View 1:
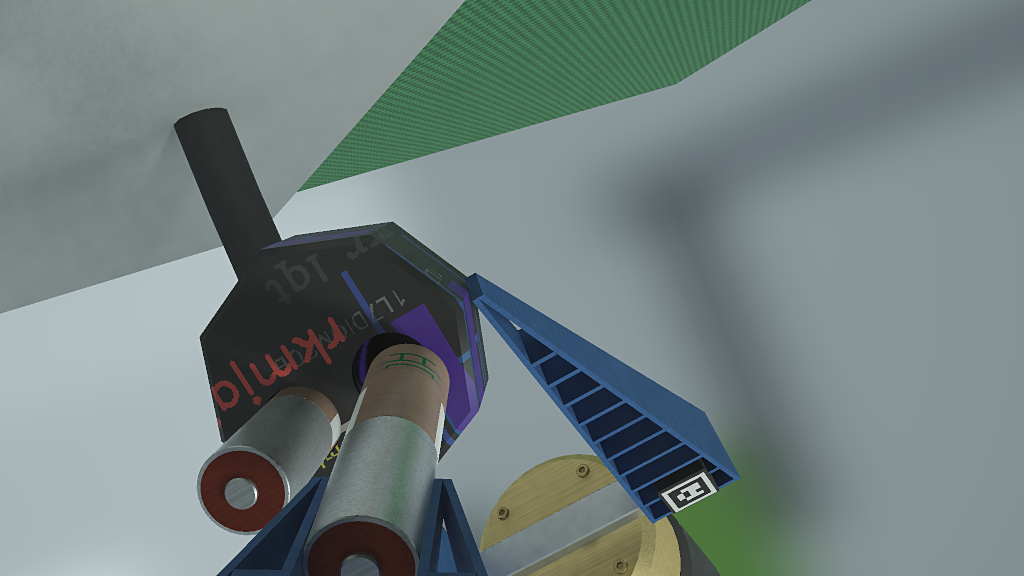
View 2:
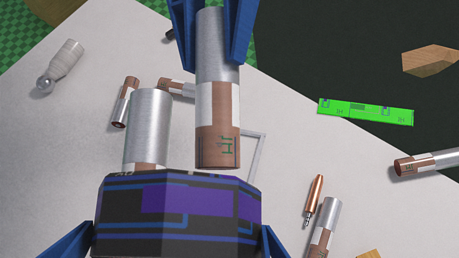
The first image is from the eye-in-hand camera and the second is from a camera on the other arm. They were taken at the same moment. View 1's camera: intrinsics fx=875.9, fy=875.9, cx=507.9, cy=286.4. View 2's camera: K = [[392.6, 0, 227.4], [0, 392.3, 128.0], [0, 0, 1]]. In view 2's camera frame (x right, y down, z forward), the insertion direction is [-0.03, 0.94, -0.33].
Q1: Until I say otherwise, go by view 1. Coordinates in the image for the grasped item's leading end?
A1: [408, 380]
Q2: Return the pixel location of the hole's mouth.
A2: [392, 372]
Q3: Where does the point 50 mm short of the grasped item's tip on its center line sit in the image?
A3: [375, 510]
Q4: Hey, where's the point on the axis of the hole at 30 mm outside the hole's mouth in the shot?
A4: [363, 415]
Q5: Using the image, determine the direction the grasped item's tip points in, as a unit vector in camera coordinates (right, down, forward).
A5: [0.00, -0.34, 0.94]
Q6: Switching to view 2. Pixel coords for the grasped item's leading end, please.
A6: [217, 169]
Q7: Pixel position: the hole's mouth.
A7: [207, 184]
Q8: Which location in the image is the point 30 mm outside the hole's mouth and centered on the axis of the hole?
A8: [210, 114]
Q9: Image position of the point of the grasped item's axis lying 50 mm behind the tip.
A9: [217, 49]
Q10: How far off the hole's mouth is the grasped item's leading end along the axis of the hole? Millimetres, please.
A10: 5.7 mm
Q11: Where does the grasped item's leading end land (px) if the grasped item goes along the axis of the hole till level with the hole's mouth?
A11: [217, 183]
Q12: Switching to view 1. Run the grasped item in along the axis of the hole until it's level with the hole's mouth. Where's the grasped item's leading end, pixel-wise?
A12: [412, 373]
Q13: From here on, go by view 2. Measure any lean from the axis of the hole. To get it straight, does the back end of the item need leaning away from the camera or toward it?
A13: Away from the camera
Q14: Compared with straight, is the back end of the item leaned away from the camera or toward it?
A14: Toward the camera
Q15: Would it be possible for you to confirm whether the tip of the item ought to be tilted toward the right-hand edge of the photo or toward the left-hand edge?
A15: It ought to be tilted toward the left-hand edge.
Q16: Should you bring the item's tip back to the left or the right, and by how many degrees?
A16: The left, 2°
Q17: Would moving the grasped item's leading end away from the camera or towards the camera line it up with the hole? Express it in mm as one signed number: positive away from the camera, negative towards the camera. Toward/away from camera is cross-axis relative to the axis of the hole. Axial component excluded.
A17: 2.6
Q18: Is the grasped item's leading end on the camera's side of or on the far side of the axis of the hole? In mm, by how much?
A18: Camera's side, 2.6 mm
